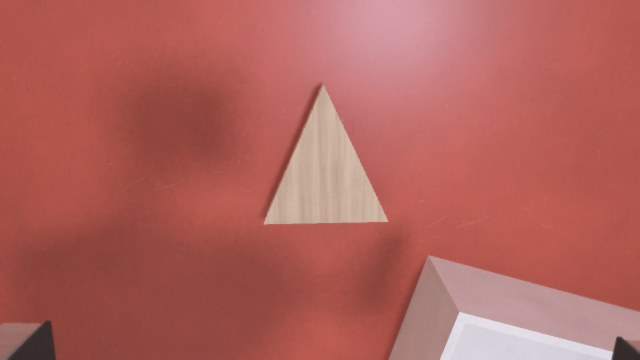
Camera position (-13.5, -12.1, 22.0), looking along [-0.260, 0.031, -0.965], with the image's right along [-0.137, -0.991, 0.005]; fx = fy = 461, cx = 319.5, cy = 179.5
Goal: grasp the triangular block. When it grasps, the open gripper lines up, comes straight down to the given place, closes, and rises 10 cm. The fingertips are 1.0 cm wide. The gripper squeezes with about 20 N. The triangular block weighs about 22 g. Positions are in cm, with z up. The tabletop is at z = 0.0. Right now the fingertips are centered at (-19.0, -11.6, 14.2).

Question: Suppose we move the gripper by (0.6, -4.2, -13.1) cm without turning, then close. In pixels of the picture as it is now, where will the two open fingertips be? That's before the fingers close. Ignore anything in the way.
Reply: (296, 149) and (530, 157)

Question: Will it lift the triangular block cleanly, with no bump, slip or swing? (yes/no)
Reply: no
